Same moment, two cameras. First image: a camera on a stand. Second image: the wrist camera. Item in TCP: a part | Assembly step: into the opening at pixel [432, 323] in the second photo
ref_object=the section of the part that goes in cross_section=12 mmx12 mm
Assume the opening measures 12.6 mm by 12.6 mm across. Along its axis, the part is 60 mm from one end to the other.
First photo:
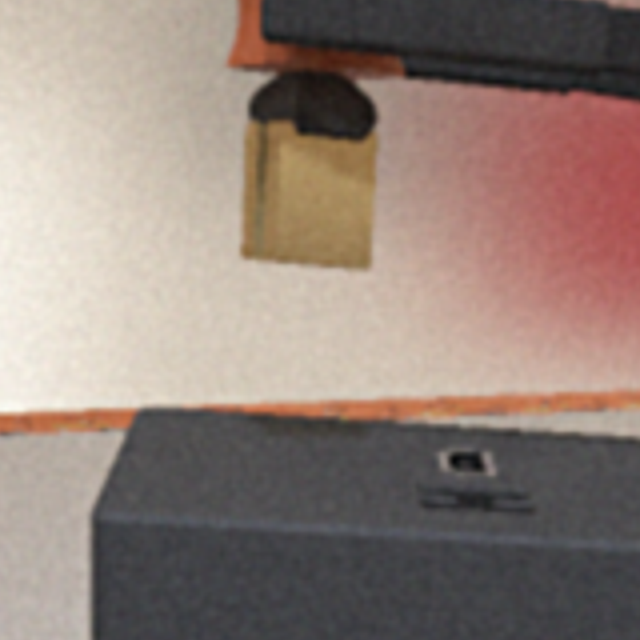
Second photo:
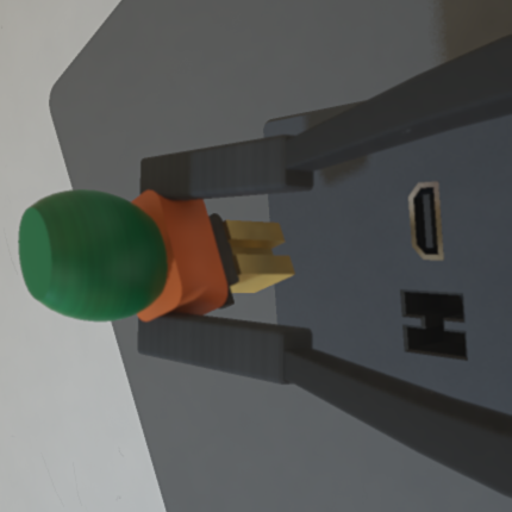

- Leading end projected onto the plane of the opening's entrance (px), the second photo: (341, 248)
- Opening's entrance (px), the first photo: (475, 498)
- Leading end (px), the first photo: (305, 265)
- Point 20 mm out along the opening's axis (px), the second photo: (368, 337)

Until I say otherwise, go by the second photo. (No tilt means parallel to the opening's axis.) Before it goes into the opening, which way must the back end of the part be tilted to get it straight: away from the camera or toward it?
The back end must be tilted 2° away from the camera.
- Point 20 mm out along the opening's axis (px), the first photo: (485, 327)
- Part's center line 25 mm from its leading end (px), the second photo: (180, 256)

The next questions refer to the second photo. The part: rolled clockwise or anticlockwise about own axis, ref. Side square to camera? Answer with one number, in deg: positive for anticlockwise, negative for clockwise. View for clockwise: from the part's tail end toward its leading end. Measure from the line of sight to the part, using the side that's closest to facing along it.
22
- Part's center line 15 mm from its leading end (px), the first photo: (310, 135)

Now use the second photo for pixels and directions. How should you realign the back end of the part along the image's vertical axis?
Tilt it down

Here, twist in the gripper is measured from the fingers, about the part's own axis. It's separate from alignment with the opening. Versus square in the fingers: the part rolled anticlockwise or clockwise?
Anticlockwise

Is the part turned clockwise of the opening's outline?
No.

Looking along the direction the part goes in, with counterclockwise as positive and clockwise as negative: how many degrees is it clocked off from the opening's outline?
22°
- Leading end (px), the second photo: (268, 258)
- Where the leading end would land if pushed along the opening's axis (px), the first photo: (299, 461)

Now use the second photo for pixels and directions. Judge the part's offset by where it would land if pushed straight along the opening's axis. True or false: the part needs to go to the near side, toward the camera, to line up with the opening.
True

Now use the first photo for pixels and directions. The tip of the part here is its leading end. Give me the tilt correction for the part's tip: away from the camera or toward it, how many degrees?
Away from the camera, 6°

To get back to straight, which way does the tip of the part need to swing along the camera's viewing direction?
Away from the camera
